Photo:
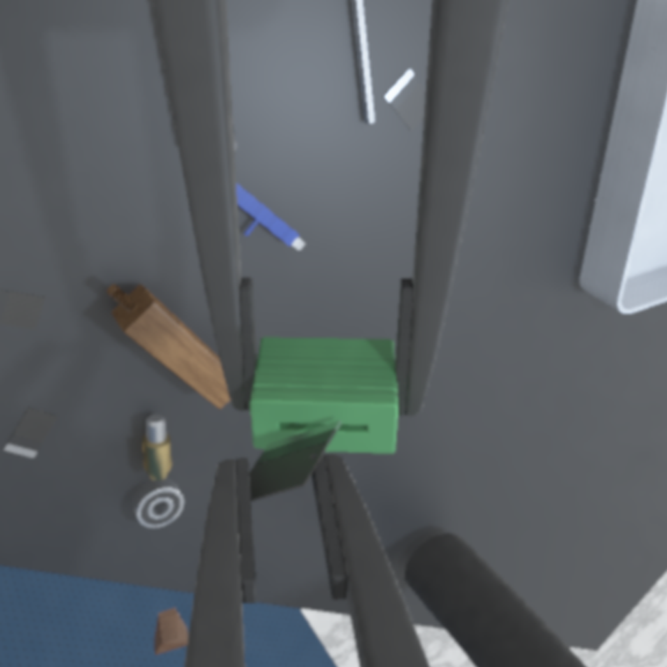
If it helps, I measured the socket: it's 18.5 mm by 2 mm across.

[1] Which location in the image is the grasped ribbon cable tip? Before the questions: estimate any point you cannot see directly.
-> [304, 433]
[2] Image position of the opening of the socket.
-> [322, 428]
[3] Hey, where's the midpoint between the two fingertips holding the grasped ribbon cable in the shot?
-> [279, 465]
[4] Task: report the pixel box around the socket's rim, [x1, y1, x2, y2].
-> [278, 423, 368, 433]
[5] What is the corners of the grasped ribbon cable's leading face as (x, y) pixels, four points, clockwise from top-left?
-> [269, 443], [340, 419], [341, 422], [270, 446]
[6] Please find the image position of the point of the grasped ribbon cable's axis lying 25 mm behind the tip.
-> [266, 491]
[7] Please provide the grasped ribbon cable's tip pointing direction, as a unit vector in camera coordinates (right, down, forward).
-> [0.39, -0.35, 0.85]
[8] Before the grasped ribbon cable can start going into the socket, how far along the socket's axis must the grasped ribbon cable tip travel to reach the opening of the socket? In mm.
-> 2.2 mm
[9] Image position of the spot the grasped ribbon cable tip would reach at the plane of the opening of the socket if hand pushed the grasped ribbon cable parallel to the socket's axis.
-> [305, 426]
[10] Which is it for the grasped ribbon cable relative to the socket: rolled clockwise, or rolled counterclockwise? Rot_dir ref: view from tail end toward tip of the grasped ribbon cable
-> counterclockwise
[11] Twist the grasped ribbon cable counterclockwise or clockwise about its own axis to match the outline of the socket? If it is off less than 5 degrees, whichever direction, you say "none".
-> clockwise
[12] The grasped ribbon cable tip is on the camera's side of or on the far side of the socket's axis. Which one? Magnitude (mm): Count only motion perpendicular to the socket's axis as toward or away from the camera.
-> camera's side, 0.2 mm
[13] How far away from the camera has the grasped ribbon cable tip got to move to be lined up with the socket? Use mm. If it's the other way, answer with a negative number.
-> 0.2
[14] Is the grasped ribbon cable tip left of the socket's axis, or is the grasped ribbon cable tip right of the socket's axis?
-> left
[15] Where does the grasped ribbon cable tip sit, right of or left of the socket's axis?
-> left
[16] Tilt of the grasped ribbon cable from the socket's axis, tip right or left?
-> right
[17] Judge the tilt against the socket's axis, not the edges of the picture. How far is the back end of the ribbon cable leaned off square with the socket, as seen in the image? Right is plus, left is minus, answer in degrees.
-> -14°
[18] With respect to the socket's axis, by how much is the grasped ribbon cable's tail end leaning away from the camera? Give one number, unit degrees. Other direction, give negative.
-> -15
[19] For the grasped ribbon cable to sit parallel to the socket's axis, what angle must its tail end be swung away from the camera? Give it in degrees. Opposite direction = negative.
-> 15
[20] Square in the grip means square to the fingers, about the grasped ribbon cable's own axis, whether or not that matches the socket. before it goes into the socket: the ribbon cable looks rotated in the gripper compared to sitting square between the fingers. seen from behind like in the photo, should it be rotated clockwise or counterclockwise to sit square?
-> clockwise
